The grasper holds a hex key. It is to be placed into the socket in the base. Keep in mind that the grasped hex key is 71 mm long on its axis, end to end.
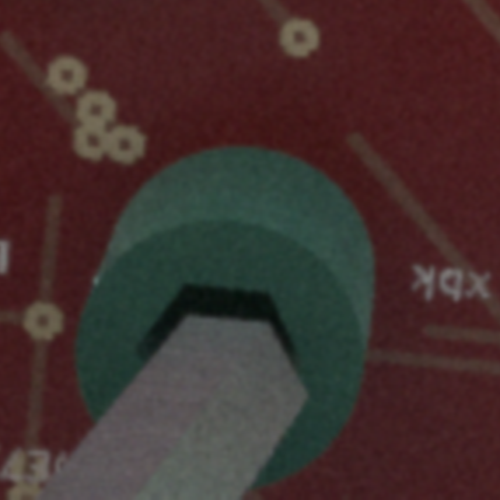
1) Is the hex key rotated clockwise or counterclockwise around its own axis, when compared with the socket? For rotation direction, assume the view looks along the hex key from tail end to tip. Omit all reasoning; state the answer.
Counterclockwise
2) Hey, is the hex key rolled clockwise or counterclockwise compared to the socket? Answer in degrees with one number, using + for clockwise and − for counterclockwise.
-6
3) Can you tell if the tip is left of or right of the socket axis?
Right
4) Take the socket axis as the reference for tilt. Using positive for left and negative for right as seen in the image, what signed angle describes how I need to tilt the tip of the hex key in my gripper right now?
11°
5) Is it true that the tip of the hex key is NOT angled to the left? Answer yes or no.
yes
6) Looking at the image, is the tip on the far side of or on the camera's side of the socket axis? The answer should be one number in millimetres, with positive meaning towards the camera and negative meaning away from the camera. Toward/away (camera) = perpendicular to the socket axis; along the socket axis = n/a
-0.3
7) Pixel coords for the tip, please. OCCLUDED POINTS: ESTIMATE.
(230, 384)
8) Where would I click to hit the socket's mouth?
(219, 357)
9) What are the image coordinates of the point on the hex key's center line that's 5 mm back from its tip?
(193, 433)
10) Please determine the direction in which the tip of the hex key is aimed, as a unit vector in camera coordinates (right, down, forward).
[0.17, -0.14, 0.97]
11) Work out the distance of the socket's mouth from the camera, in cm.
12.4 cm
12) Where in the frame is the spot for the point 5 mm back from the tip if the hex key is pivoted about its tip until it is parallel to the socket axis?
(217, 435)
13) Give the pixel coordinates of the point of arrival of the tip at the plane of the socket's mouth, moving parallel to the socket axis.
(234, 367)
